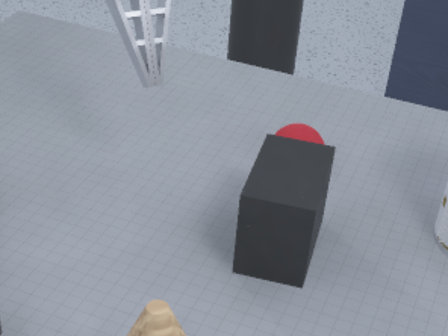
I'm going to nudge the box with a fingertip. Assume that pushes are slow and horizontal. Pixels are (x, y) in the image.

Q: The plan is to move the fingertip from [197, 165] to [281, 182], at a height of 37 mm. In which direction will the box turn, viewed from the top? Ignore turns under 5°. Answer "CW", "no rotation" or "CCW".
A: CW
